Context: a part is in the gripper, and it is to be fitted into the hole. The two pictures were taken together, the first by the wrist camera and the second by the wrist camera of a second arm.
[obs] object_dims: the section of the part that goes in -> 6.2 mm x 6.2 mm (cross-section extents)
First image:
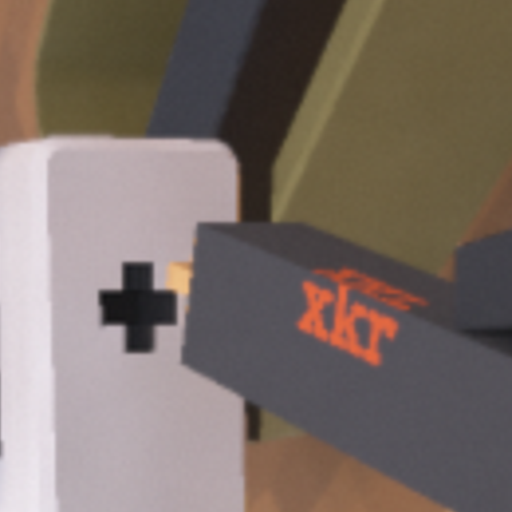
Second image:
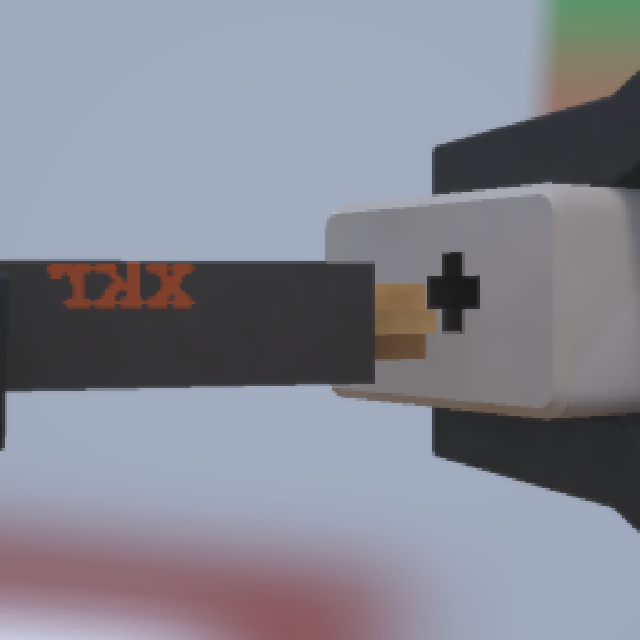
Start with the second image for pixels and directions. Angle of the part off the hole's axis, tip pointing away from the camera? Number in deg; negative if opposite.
-16
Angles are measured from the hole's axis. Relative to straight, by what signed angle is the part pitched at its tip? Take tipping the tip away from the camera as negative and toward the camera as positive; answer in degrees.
+16°
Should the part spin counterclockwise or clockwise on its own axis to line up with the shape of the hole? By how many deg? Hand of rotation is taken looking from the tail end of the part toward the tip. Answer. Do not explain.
0°
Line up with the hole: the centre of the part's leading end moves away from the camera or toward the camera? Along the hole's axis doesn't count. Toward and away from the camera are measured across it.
Away
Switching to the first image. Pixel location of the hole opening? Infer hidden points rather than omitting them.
[138, 307]
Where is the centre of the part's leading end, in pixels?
[200, 272]
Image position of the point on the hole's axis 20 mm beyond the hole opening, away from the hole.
[277, 302]
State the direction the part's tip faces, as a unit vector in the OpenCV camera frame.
[-0.51, -0.30, 0.80]
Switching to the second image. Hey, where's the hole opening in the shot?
[453, 292]
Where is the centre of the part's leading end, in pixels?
[421, 321]
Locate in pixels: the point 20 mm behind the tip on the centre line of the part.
[188, 323]
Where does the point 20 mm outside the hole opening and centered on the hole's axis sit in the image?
[258, 291]
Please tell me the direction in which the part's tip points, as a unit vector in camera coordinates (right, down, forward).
[0.95, 0.00, 0.30]
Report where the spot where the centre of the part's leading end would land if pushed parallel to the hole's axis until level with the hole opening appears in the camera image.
[472, 320]
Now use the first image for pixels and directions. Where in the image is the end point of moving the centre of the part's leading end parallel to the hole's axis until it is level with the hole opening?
[164, 275]
